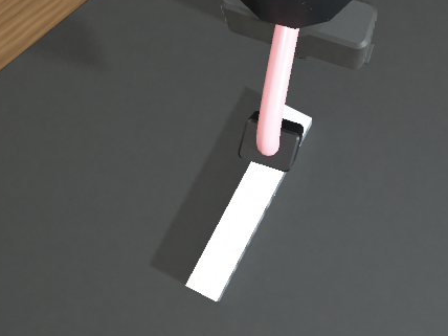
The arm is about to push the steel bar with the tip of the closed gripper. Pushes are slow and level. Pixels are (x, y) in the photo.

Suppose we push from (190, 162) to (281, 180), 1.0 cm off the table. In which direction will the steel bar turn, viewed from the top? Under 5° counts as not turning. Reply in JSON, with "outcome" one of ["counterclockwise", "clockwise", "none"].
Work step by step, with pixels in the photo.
In the photo, it goes mostly right.
The center of mass is at (251, 201).
The push's line passes above the center of mass.
Pushing right, above the center of mass, turns it clockwise.
Answer: {"outcome": "clockwise"}
